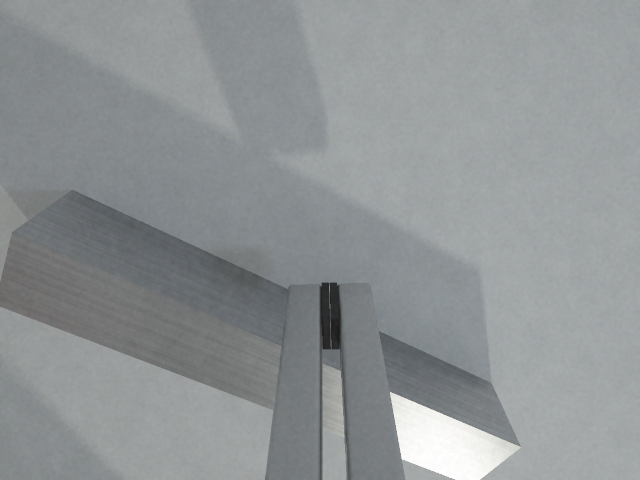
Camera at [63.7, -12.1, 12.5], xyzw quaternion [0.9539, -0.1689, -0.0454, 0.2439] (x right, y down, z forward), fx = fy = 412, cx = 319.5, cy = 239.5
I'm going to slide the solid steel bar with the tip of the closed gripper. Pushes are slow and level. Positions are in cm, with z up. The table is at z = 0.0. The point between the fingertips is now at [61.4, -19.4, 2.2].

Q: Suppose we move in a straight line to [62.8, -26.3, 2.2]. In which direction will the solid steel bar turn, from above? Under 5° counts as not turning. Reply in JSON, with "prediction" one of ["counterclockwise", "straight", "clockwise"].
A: {"prediction": "clockwise"}

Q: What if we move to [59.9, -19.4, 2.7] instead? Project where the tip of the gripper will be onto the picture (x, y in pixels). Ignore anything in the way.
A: [285, 320]

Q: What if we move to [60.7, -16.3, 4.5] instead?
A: [258, 264]

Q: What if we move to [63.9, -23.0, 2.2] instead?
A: [435, 359]

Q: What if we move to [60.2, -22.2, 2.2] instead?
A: [325, 370]
